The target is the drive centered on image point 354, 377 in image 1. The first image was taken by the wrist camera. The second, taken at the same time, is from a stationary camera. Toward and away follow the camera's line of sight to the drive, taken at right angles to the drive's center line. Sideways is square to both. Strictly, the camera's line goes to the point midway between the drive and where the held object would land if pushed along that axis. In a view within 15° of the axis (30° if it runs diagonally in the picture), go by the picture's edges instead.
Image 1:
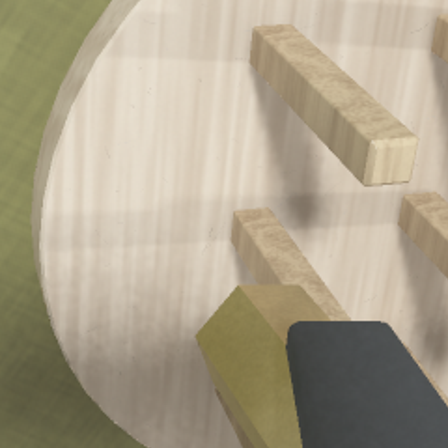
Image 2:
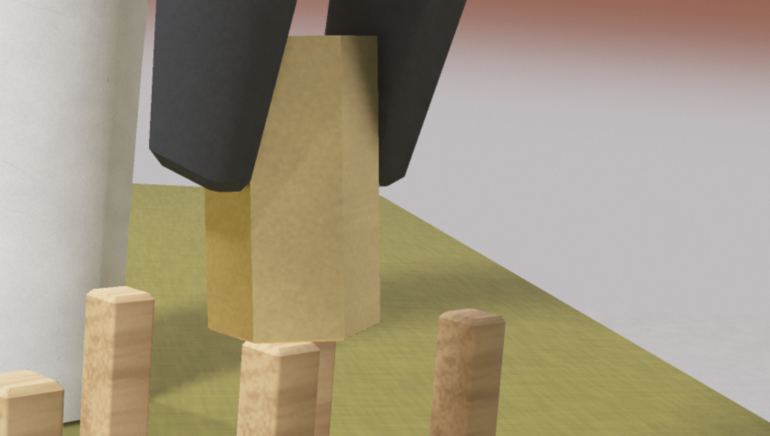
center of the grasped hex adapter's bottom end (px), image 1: (255, 333)
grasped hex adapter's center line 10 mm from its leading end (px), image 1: (280, 367)
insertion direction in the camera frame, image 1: [-0.19, -0.45, 0.88]
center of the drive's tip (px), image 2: (281, 340)
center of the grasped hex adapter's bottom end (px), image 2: (294, 326)
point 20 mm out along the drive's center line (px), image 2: (289, 220)
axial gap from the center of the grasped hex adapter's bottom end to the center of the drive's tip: 10 mm
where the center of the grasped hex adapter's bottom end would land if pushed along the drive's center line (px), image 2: (290, 398)
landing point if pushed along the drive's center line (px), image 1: (235, 299)

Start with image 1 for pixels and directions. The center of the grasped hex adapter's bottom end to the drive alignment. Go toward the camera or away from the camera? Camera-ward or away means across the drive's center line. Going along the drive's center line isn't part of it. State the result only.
away

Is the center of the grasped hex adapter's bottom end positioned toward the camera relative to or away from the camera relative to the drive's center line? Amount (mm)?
34 mm toward

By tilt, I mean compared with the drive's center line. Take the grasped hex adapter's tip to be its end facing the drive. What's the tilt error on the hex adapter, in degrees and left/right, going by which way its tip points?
5° left

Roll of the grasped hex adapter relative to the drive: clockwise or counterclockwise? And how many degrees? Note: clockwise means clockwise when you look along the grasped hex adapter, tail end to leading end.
21° counterclockwise

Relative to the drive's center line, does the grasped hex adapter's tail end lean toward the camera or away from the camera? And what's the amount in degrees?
1° toward

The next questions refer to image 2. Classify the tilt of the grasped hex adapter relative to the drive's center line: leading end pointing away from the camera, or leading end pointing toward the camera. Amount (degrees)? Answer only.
1° toward
